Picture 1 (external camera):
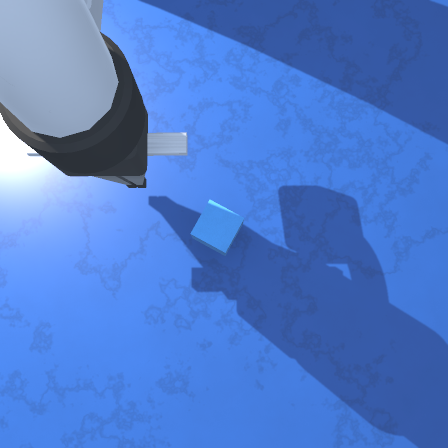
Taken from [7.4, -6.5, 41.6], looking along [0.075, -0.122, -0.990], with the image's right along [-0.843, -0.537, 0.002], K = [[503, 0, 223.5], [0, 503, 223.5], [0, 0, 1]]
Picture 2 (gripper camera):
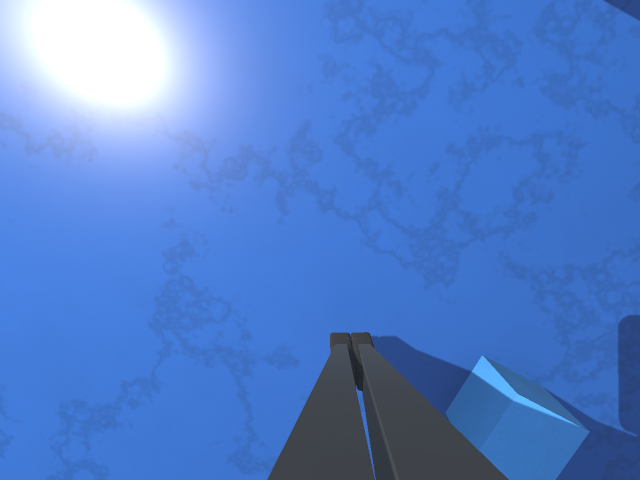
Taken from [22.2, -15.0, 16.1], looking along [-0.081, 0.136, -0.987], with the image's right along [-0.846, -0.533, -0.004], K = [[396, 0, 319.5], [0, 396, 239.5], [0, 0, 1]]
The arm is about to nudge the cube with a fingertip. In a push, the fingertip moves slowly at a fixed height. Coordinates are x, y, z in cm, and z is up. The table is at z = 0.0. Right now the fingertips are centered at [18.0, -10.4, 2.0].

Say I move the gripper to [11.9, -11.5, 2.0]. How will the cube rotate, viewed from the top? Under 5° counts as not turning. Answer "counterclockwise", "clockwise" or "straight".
clockwise
